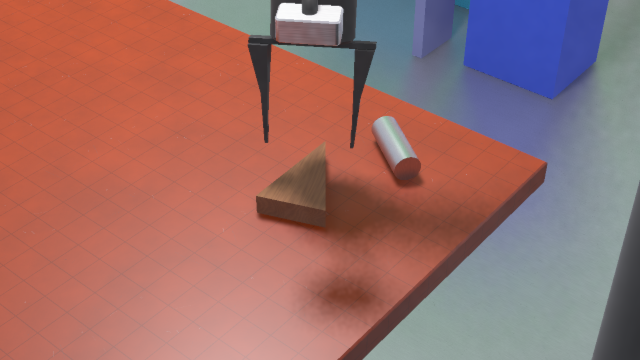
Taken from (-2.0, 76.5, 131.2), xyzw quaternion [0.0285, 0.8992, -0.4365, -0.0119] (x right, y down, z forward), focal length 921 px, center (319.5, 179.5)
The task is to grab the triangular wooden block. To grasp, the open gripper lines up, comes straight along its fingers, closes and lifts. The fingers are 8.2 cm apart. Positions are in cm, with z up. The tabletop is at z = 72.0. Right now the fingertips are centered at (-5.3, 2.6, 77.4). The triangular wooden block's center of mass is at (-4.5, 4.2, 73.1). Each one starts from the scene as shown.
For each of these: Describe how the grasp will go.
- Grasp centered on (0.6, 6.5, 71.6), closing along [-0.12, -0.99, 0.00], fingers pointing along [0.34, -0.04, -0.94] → A finger hits the table on the way in.
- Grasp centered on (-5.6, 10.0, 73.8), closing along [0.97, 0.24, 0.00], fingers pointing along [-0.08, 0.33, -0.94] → The fingers miss it, and close on air.
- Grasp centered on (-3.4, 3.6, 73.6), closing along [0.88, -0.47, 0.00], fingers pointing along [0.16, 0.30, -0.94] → It's held firmly, and lifts cleanly.
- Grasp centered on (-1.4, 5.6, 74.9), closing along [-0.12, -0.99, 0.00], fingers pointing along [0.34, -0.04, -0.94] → The fingers miss it, and close on air.
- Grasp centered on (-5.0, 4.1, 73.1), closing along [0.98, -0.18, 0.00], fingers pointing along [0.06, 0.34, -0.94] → It's held firmly, and lifts cleanly.
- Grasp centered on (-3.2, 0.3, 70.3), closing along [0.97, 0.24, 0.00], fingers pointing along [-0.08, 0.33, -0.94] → A finger hits the triangular wooden block on the way in.
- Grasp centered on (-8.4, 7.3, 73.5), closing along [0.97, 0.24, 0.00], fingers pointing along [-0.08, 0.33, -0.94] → A finger hits the triangular wooden block on the way in.
